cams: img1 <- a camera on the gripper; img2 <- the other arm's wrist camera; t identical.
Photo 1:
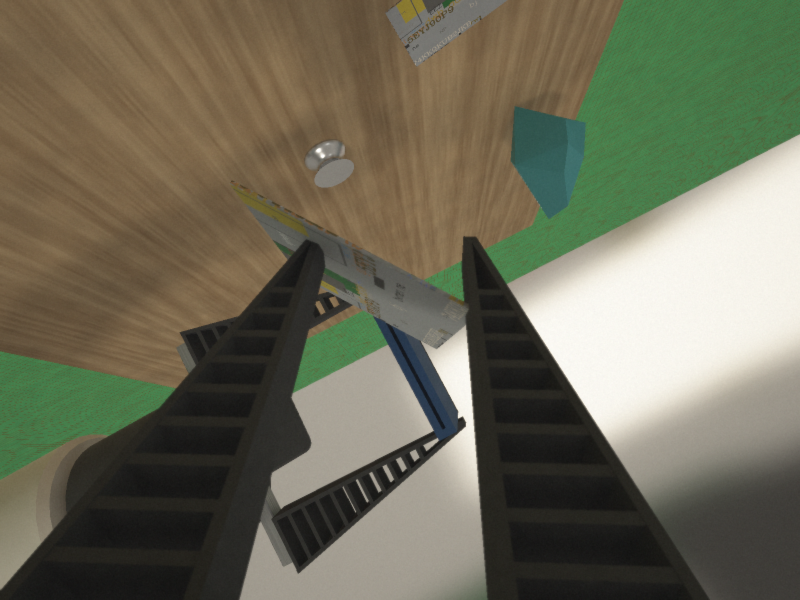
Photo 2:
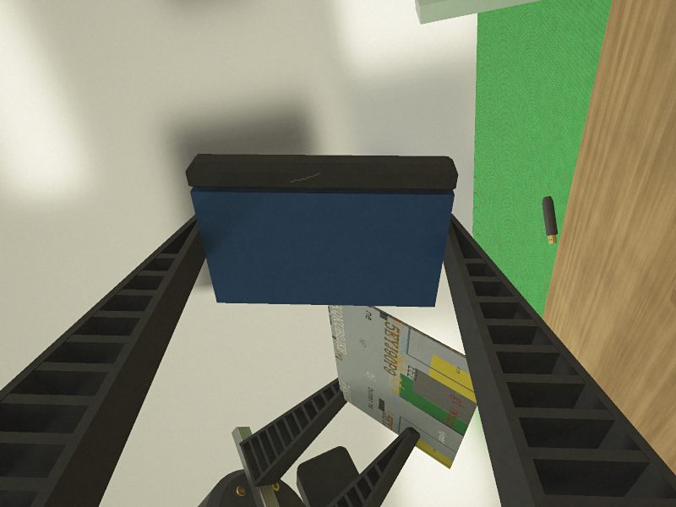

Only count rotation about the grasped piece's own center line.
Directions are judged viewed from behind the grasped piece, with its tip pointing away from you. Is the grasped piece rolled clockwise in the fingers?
yes
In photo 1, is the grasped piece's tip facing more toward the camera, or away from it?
away
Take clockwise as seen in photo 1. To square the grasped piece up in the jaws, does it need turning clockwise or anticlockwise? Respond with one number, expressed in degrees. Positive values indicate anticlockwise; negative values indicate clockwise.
27
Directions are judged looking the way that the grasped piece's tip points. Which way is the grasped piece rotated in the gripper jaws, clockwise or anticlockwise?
clockwise
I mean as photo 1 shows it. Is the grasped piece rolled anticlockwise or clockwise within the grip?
clockwise
